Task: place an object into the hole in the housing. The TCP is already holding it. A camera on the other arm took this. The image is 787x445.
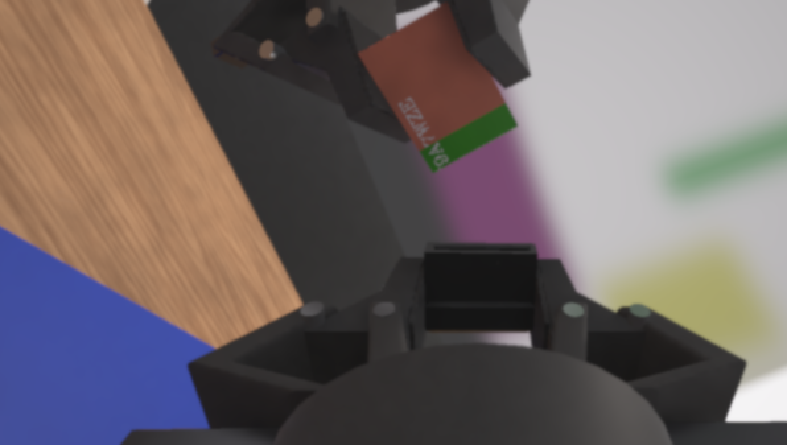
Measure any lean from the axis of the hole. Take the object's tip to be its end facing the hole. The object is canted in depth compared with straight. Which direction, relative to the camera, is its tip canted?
Away from the camera
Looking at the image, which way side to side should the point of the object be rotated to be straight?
Left
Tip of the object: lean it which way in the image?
Left
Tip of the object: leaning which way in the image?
Right
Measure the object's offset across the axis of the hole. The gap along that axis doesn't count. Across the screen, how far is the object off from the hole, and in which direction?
2.0 mm to the left
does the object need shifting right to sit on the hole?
yes
